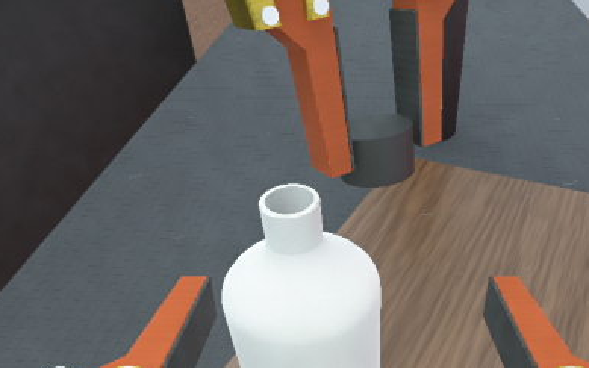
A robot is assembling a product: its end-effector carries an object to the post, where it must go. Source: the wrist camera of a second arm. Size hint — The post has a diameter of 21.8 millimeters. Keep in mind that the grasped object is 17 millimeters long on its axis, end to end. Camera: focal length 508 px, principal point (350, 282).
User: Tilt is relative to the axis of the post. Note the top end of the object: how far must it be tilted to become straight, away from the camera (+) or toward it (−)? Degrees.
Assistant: -9°

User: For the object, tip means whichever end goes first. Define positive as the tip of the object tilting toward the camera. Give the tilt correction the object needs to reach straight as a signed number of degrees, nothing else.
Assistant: -9

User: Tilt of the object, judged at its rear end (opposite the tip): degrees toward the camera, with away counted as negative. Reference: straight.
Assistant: -9°

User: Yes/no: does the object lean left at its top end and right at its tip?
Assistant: yes

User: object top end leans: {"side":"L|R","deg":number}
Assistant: {"side":"L","deg":5}

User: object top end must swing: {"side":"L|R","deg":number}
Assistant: {"side":"R","deg":5}

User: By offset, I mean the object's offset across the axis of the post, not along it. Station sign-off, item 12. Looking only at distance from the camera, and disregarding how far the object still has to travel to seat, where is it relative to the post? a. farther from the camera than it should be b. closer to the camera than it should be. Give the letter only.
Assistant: a

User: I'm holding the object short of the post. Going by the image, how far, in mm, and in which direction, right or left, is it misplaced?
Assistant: 32 mm, right
